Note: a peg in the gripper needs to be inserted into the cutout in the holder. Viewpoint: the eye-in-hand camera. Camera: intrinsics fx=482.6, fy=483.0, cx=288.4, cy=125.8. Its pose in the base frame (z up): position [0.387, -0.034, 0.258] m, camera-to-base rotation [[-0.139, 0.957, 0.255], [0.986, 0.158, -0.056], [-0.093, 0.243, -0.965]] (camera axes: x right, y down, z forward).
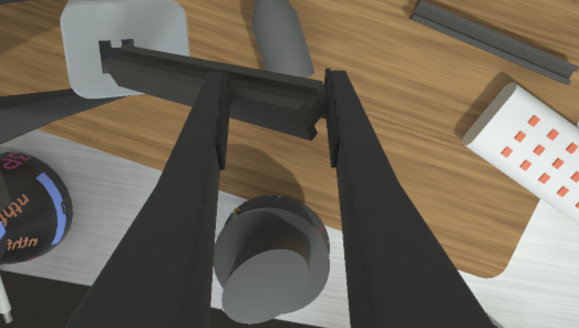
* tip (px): (121, 65)
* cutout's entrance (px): (118, 56)
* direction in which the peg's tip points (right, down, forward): [-0.76, -0.20, 0.62]
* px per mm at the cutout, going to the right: 3.0
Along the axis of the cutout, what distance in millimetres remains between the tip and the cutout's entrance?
Can't tell exactly from nearly end-on: probably 0 to 13 mm. A side view would settle it.
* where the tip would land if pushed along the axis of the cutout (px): (120, 63)
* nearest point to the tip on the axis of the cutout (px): (118, 58)
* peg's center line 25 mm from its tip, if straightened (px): (126, 80)
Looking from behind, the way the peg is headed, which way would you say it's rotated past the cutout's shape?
Counterclockwise.
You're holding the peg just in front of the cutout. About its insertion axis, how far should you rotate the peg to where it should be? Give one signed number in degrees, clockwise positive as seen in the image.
+30°
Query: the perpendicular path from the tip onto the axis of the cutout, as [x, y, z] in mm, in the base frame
[-2.3, -0.7, 0.4]
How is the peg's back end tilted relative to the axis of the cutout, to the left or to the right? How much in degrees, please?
27 deg right
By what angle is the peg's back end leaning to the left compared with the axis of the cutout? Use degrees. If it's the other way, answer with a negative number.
-27
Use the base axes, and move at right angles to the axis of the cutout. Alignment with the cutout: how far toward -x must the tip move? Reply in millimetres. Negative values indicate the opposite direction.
2
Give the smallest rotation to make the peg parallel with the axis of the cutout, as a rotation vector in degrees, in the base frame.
[27, 4, -2]
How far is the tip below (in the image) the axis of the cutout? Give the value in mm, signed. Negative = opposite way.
2
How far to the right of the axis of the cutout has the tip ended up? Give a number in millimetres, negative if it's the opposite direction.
0
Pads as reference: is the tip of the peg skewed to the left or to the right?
left
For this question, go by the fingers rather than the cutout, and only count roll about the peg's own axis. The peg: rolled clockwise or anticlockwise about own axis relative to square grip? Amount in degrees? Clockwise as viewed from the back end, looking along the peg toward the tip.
29 deg anticlockwise
